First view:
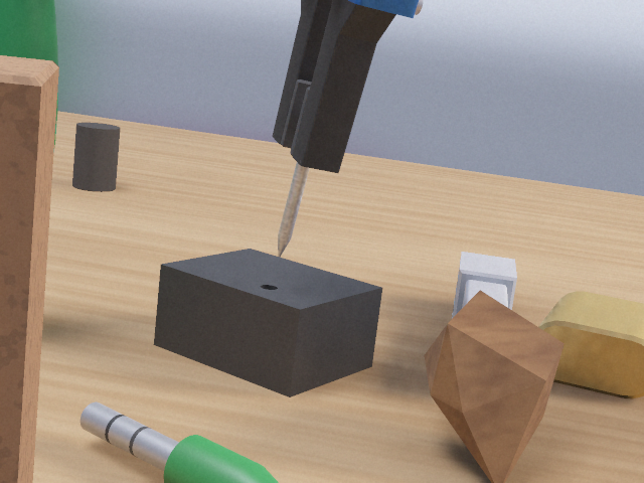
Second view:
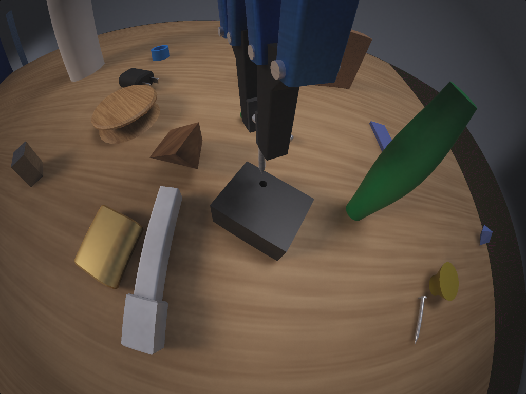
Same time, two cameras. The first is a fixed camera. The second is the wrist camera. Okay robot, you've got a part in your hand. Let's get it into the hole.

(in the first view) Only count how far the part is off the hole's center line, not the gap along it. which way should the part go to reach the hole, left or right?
left
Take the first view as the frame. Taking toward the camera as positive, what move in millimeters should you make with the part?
-1.3 mm
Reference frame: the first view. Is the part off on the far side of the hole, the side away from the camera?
No
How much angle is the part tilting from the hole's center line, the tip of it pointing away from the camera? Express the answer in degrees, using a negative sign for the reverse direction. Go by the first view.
3
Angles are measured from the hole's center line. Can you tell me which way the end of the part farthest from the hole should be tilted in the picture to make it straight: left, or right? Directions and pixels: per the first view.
Left
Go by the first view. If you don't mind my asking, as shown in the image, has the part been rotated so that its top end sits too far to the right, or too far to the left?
Its top end sits 8° too far to the right.
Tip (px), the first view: (279, 256)
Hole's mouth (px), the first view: (268, 287)
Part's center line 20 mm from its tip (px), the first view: (298, 183)
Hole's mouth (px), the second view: (263, 183)
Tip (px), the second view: (262, 173)
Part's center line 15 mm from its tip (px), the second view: (261, 154)
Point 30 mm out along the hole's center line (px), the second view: (272, 149)
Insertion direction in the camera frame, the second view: [-0.14, 0.49, 0.86]
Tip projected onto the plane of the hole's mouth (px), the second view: (260, 182)
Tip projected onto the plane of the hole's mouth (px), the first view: (275, 289)
